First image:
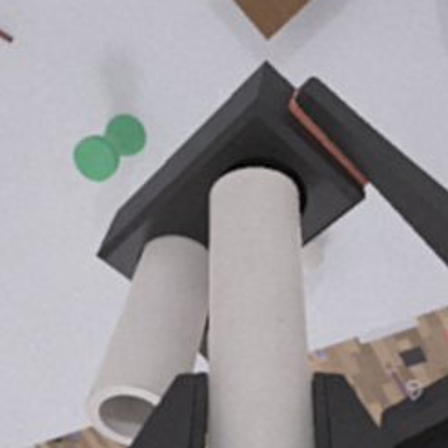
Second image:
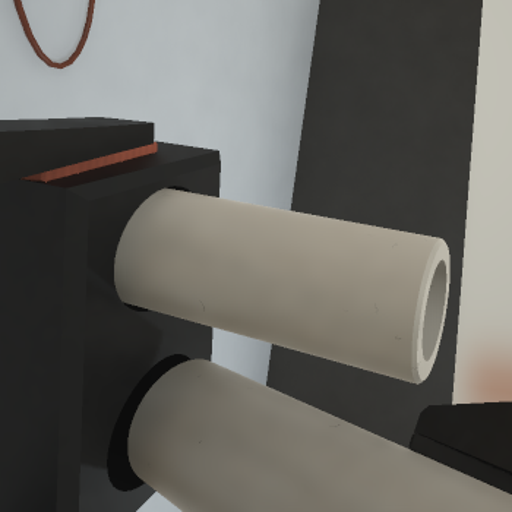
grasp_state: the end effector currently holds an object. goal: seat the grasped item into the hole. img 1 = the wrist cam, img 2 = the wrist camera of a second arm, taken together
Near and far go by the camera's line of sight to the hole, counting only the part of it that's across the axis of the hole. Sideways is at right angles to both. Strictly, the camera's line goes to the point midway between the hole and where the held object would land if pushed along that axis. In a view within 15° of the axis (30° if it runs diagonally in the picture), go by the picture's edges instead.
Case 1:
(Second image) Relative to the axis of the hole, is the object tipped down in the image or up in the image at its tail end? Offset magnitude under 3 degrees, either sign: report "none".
down
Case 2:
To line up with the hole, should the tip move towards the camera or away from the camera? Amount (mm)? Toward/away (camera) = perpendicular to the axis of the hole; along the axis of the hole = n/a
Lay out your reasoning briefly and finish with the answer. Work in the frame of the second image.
The second image: tip at (182, 419), hole at (156, 418)
The first image: tip at (254, 197), hole at (261, 197)
Let g be the gap along the axis, d the offset away from the second image's camera, and s the offset downward in the second image
s ≈ -1.3 mm
In the second image it looks 4.6 mm out along the axis: 0.84 g + 0.54 d = 4.6
In the first image it looks 0.4 mm out along the axis: 0.54 g - 0.82 d - 0.2 s = 0.4
Solving: g = 3.9 mm, d = 2.4 mm
Answer: towards, 2.4 mm
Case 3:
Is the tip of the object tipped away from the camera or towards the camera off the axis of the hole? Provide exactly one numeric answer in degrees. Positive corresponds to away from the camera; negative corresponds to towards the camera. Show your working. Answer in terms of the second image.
If it were straight, the object would be seen about 59° from end-on
It's seen about 40° from end-on
Its tail end leans 59 - 40 = 19° towards the camera, so its tip points away from the camera
Answer: 19
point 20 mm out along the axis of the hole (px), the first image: (253, 243)
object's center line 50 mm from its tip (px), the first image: (259, 384)
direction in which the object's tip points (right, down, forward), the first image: [-0.03, -0.86, 0.51]
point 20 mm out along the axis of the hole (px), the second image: (244, 450)
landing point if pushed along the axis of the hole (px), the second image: (166, 413)
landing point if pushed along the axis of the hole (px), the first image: (255, 189)
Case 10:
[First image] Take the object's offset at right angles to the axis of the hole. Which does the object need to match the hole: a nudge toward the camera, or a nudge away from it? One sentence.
It needs a nudge away from the camera.
